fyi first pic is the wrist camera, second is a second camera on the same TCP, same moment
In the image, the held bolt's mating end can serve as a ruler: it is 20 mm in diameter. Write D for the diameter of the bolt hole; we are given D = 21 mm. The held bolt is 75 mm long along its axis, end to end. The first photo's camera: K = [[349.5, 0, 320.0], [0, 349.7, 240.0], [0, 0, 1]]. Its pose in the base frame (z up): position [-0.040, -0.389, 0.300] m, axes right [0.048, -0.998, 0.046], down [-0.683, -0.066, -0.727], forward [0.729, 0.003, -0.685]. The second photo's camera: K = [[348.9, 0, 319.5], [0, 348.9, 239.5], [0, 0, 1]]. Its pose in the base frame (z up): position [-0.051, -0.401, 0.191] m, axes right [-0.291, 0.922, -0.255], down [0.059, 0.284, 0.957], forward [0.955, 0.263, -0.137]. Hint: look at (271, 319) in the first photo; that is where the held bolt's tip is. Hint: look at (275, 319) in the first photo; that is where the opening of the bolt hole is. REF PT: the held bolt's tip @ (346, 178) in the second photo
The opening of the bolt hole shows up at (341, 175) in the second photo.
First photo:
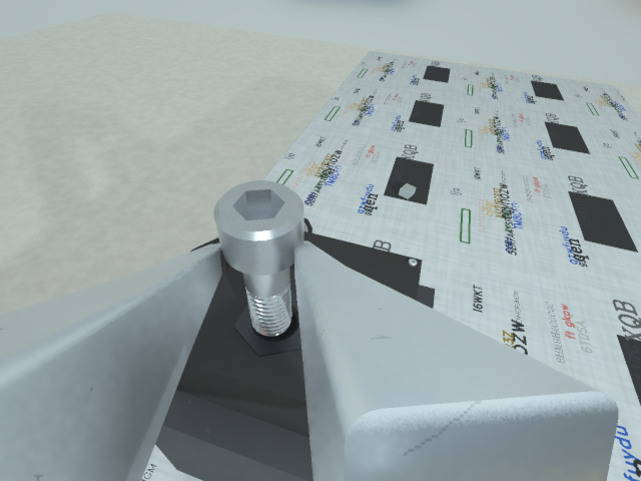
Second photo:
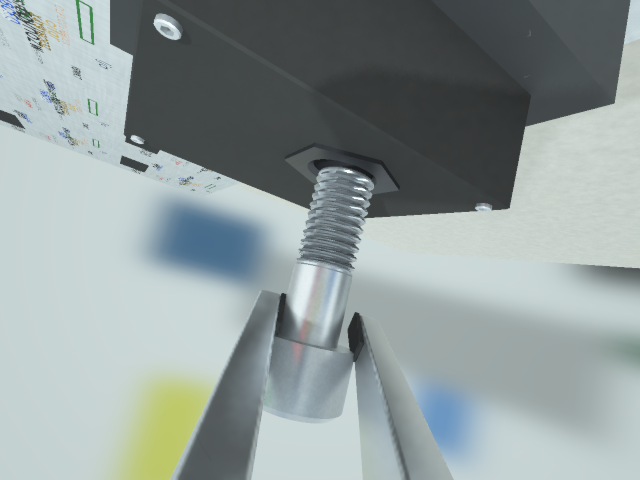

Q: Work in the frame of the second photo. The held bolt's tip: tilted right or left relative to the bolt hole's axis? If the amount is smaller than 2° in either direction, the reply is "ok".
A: ok
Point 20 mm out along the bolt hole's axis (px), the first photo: (273, 294)
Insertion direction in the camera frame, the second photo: [0.26, -0.96, 0.14]
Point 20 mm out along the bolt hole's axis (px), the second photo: (326, 230)
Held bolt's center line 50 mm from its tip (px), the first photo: (264, 252)
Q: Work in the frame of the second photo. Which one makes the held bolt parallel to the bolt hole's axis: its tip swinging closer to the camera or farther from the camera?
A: Closer
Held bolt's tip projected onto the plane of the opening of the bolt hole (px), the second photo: (346, 176)
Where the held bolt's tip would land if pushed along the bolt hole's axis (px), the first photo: (272, 320)
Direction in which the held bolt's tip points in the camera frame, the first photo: [-0.04, 0.69, 0.72]
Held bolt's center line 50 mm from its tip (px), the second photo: (310, 324)
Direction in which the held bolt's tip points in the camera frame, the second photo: [0.24, -0.95, 0.18]
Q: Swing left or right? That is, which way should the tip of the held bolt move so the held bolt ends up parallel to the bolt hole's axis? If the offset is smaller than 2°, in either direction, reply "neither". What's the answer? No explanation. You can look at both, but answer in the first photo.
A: neither
